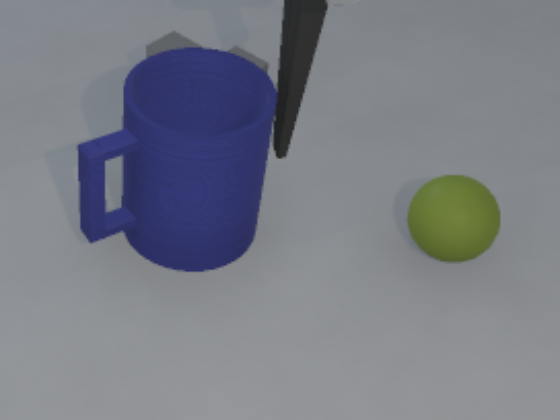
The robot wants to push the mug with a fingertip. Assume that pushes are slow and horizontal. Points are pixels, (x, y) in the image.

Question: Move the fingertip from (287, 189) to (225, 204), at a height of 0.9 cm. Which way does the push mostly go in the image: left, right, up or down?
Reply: left

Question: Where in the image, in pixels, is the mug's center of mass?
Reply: (183, 172)

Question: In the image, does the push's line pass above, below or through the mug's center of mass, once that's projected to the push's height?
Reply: Through it

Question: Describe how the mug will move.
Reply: It slides along with almost no turn.
